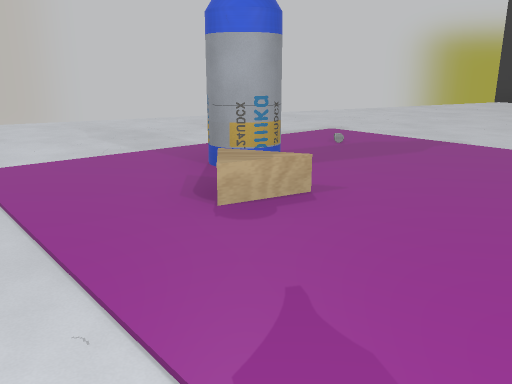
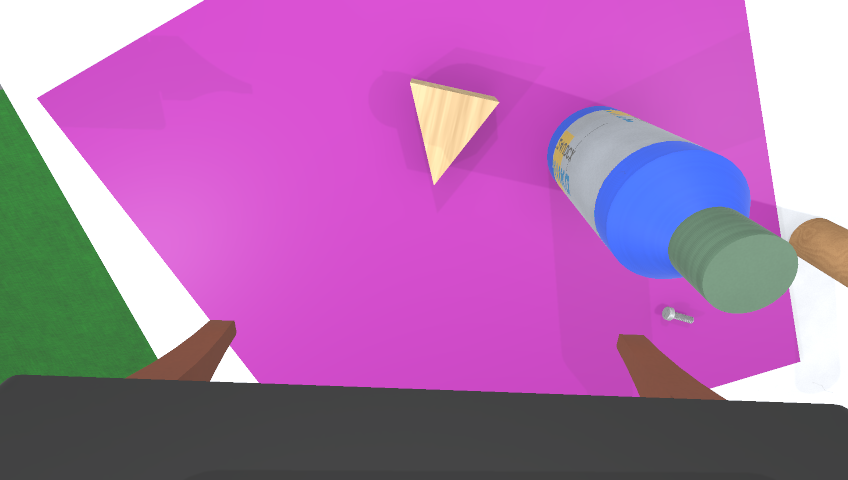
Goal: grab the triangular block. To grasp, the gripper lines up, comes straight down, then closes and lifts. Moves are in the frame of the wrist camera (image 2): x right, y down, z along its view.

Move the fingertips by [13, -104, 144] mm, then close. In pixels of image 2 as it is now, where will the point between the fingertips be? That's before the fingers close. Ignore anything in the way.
[447, 98]

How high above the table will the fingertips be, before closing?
13 mm

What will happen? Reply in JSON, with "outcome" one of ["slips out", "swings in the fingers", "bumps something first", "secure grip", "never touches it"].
{"outcome": "secure grip"}

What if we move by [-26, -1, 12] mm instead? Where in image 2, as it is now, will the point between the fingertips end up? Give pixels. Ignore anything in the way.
[331, 319]

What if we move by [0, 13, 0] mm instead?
[425, 384]

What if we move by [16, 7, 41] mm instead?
[473, 328]

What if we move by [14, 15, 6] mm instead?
[476, 386]

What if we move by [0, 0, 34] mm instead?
[425, 311]

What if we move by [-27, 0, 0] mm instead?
[317, 333]

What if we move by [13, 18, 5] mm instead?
[476, 399]

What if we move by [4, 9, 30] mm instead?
[437, 342]
